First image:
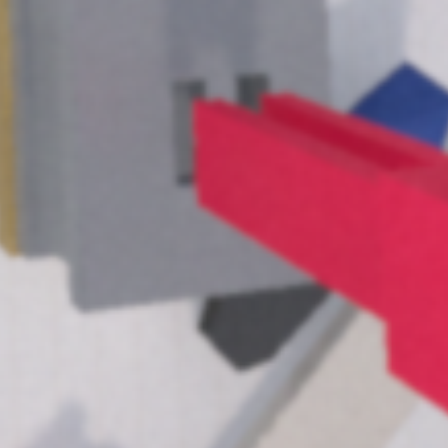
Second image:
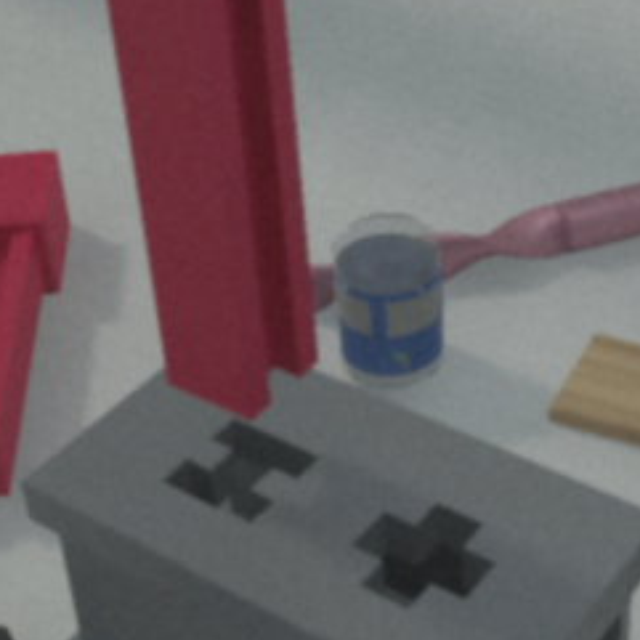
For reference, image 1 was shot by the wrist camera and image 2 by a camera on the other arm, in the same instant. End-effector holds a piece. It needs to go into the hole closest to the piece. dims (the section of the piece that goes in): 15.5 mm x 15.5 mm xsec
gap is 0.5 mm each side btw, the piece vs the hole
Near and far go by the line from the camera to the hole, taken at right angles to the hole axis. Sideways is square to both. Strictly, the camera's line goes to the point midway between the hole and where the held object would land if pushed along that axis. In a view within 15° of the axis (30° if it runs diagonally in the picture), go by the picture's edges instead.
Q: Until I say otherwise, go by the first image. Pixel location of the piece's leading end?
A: (241, 146)
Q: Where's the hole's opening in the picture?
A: (223, 129)
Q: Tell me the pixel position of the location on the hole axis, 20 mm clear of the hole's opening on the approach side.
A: (269, 150)
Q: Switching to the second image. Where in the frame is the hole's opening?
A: (241, 468)
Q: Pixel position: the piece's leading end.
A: (244, 377)
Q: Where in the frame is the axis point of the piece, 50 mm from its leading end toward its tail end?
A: (205, 70)
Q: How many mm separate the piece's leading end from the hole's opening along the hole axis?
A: 15.4 mm
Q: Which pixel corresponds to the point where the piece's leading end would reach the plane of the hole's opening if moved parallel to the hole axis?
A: (254, 457)
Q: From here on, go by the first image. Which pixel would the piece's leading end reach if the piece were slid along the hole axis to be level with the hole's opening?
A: (206, 130)
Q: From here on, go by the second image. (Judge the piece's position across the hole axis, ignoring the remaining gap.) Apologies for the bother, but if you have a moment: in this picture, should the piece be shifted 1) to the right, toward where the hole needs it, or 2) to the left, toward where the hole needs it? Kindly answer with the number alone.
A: 2
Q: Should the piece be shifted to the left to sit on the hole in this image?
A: Yes
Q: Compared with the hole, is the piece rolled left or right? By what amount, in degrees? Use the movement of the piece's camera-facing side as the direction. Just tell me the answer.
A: Left, 0.2 degrees
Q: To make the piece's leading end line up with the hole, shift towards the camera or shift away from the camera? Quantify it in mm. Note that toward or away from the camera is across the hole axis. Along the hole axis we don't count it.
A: Towards, 2.0 mm
